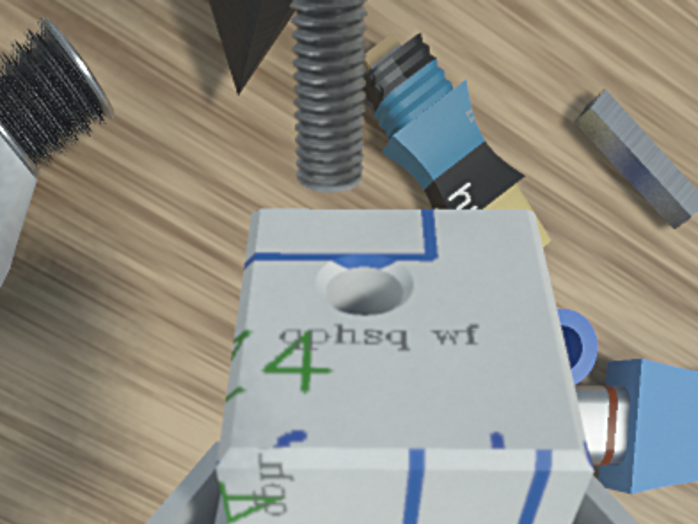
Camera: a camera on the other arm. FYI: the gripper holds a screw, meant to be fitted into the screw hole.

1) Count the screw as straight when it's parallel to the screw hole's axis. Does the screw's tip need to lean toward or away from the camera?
It needs to lean away from the camera.

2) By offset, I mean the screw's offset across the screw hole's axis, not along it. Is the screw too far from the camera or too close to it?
Too far from the camera, by 1.9 mm.

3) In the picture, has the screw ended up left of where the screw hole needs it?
Yes
